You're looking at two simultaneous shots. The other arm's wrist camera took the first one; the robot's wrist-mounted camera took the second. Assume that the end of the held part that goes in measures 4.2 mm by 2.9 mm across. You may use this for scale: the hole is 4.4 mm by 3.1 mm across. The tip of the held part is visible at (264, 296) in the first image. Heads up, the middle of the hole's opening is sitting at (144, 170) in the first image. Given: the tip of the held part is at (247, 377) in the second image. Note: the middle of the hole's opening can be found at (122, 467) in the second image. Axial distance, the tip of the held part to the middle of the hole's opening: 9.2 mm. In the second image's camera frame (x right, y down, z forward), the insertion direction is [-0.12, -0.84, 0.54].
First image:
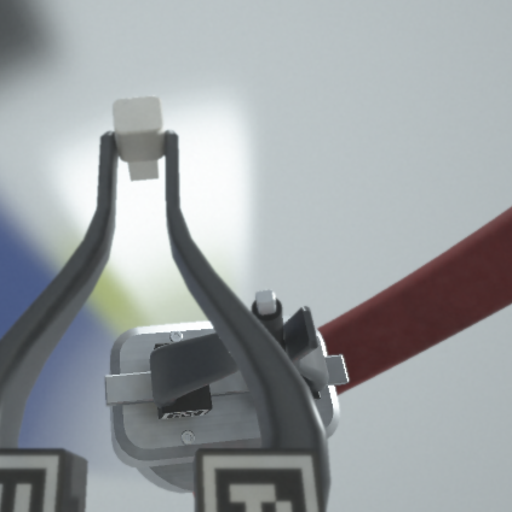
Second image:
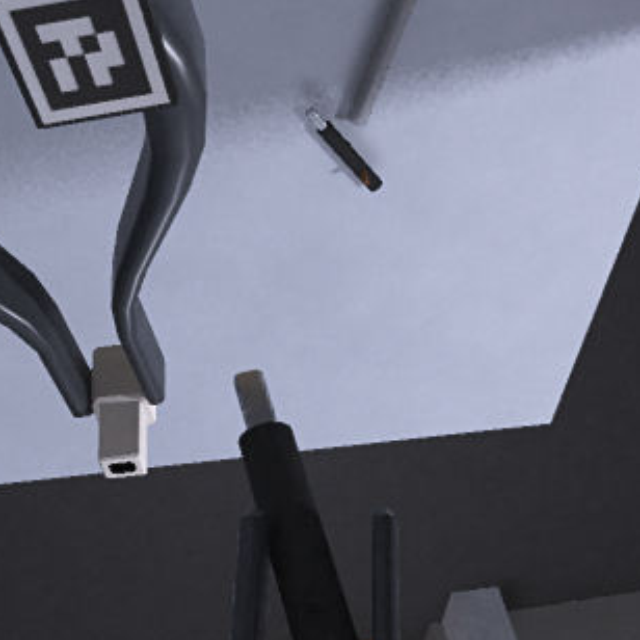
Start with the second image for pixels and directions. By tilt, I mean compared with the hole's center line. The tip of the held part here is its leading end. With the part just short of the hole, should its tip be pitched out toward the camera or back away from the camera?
Out toward the camera

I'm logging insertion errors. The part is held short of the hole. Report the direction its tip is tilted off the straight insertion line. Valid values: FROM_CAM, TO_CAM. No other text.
FROM_CAM

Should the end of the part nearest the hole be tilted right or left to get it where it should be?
right

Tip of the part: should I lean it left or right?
Right.

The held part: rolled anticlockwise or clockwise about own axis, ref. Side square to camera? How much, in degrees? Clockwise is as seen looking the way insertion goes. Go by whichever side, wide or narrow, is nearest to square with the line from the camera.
Hard to tell from this view: probably between 27° clockwise and 5° anticlockwise. A closer look or another angle would help.

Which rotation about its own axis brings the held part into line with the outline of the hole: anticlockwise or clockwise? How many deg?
anticlockwise, 1°

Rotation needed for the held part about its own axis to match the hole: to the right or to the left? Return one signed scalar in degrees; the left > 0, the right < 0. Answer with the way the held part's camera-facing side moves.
+1

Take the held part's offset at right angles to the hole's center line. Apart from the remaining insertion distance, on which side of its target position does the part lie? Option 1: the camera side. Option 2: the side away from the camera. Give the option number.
1

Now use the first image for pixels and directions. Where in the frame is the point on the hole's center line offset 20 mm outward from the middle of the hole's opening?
(148, 206)

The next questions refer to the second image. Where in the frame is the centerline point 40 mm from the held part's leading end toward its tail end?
(321, 627)

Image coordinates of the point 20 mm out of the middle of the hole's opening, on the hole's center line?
(120, 571)

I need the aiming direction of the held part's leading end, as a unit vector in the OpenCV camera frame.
[-0.28, -0.81, 0.52]

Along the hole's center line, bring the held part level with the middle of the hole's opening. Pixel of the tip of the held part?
(244, 328)

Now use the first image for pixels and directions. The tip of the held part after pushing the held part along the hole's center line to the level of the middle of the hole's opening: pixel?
(270, 283)
